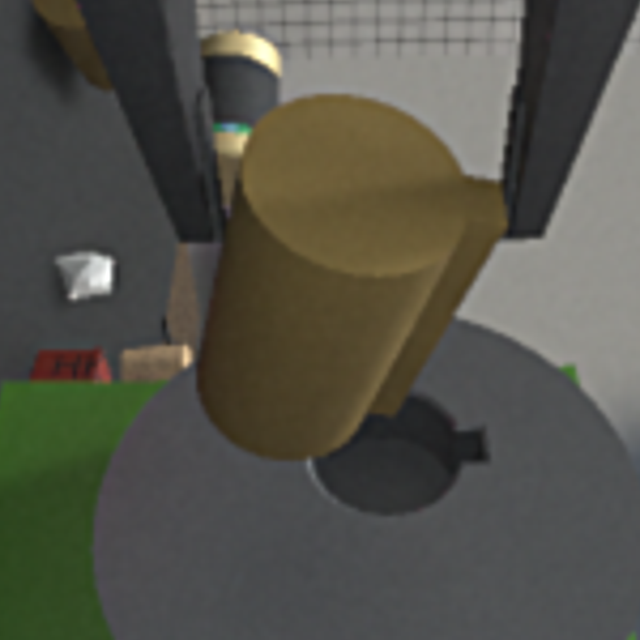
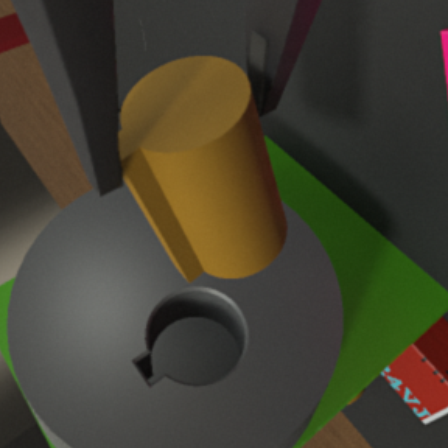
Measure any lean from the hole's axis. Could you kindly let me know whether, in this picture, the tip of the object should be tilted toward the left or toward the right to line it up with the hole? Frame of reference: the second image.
The tip should be tilted toward the left.
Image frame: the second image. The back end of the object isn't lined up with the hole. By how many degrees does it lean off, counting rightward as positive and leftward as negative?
-16°
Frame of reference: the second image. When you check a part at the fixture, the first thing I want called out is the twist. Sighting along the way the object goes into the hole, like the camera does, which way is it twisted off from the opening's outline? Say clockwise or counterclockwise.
clockwise
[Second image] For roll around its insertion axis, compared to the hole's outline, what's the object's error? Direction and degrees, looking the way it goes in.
Clockwise 2°
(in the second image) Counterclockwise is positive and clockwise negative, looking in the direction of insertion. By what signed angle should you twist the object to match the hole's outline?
+2°
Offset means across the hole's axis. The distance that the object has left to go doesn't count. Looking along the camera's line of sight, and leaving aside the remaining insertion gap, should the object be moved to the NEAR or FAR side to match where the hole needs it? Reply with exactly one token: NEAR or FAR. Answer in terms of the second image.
NEAR
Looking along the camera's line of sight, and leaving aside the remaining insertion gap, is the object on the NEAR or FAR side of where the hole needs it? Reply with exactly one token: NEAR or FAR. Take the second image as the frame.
FAR
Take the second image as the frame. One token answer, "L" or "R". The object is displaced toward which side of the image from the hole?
R
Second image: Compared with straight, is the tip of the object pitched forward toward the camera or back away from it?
The tip is pitched back away from the camera.
